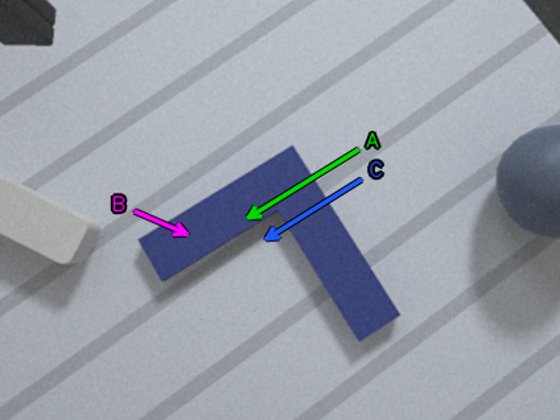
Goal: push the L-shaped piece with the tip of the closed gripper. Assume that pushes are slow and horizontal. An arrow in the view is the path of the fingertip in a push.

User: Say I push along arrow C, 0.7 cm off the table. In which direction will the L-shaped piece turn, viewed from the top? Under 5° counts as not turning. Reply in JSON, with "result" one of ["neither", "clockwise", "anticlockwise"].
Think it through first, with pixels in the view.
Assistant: The push goes from (360, 180) to (266, 238).
In the view, it goes mostly left.
The center of mass is at (278, 234).
The push's line passes through the center of mass.
Pushing left, through the center of mass, slides it with almost no turn.
Answer: {"result": "neither"}
